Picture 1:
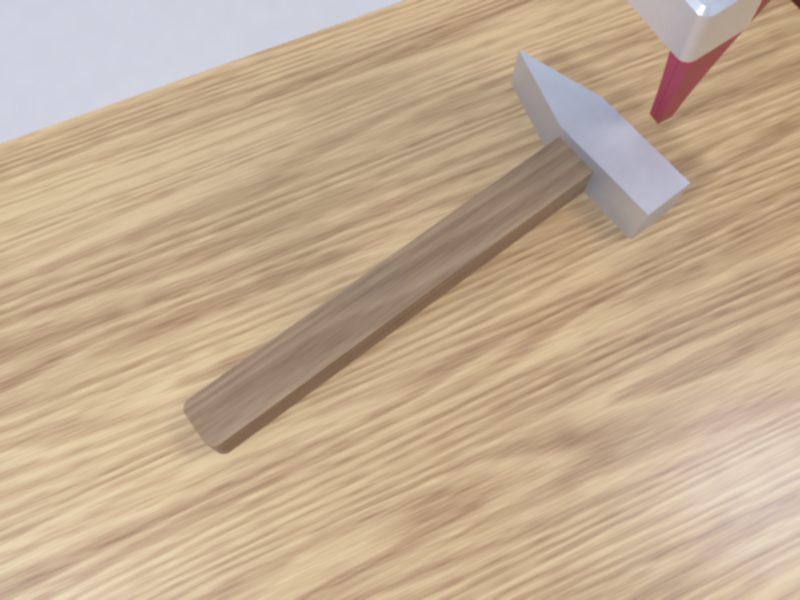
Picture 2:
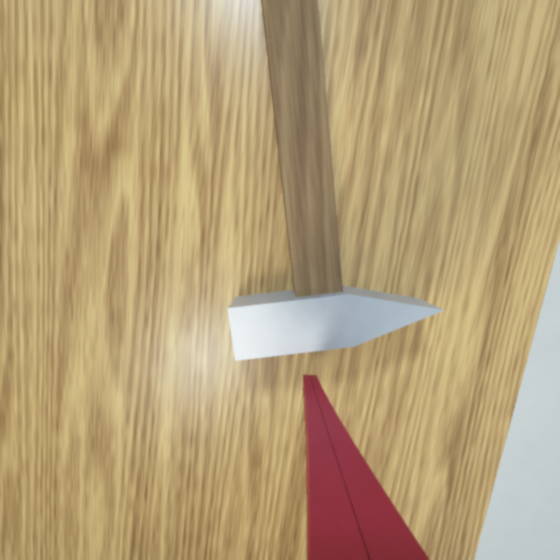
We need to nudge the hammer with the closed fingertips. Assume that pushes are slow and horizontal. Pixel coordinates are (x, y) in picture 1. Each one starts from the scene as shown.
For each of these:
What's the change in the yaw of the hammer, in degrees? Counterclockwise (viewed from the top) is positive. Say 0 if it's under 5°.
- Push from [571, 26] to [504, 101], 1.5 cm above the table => 21
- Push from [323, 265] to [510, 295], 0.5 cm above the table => 33
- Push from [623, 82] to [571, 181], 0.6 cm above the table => 0
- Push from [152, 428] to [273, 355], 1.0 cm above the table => 0
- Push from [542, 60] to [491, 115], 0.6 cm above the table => 26
